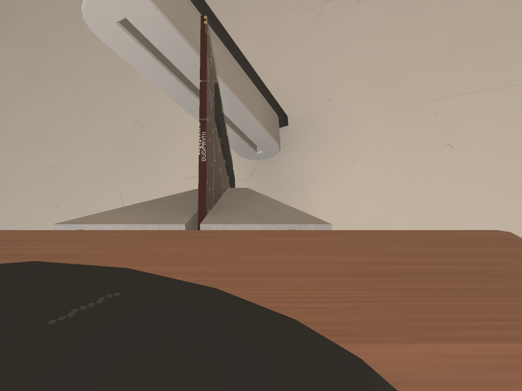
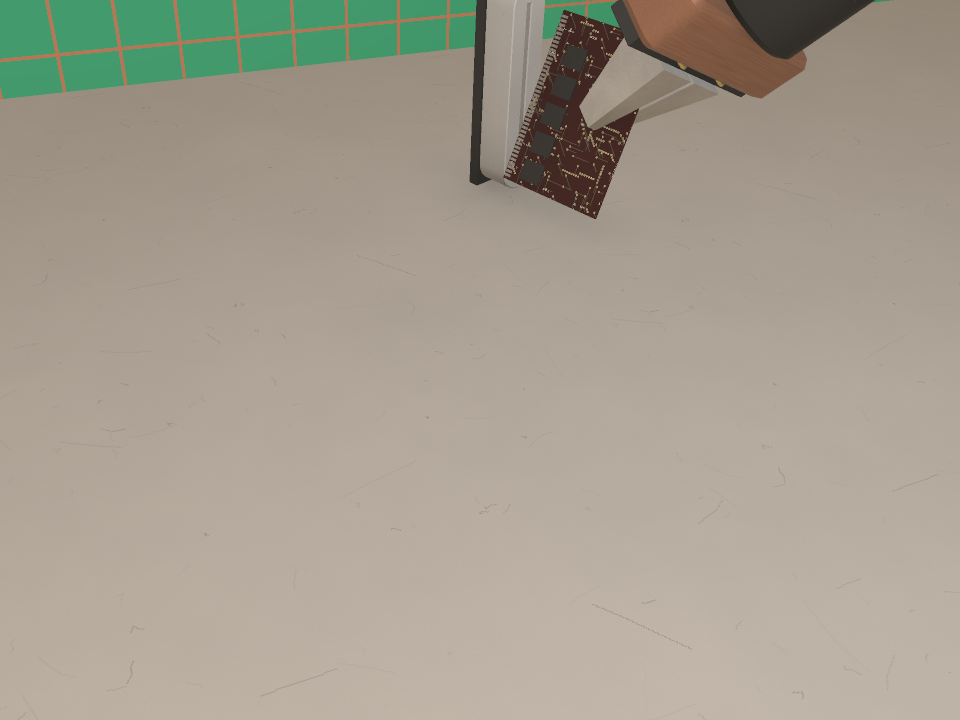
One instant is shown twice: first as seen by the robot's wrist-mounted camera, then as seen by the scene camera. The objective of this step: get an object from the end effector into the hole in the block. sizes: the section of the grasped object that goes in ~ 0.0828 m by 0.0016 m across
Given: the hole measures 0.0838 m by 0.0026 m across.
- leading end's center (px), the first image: (221, 112)
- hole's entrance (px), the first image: (210, 106)
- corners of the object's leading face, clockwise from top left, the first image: (201, 21), (208, 21), (232, 160), (229, 160)
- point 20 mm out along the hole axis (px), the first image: (209, 153)
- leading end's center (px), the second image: (533, 95)
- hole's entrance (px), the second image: (523, 92)
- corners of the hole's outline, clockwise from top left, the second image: (527, 6), (531, 5), (520, 170), (516, 171)
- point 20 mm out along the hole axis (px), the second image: (555, 104)
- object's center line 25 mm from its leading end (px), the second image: (573, 111)
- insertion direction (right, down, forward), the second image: [-0.72, -0.43, 0.55]
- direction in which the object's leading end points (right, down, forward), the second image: [-0.73, -0.43, 0.53]
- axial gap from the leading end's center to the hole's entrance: 2.9 mm
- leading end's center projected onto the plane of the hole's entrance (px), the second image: (528, 93)
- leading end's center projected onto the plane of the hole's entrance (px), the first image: (221, 105)

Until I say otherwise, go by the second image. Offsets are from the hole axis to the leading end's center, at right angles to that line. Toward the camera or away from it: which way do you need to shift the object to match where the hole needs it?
Toward

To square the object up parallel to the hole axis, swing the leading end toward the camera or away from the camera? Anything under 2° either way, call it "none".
none

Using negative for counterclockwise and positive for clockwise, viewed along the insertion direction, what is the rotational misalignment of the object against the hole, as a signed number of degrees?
+26°

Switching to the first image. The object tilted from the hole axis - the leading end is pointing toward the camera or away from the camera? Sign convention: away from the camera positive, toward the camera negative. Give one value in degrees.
0

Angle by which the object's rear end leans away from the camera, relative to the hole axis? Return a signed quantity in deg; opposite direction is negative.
0
